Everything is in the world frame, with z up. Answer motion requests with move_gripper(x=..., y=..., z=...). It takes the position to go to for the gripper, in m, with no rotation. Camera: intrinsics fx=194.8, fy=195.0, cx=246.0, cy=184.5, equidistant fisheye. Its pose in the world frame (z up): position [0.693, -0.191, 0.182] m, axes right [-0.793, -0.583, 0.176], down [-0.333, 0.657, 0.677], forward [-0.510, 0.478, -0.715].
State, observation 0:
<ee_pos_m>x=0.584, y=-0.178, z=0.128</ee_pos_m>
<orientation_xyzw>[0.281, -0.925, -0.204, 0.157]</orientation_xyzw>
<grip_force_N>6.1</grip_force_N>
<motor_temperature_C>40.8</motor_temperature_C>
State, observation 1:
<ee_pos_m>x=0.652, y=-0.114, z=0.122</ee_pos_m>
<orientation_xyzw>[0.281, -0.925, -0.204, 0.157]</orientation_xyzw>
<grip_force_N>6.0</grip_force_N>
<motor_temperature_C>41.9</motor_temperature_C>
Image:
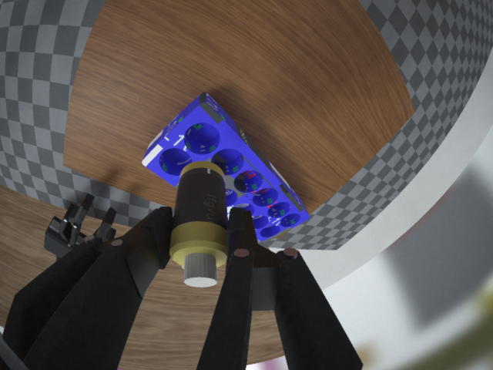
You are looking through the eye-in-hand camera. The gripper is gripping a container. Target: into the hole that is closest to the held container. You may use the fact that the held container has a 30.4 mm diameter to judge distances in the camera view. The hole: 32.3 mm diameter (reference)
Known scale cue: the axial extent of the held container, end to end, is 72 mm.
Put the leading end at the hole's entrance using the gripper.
move_gripper(x=0.653, y=-0.115, z=0.073)
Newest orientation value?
[0.281, -0.925, -0.204, 0.157]
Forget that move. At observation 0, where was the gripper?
x=0.584, y=-0.178, z=0.128
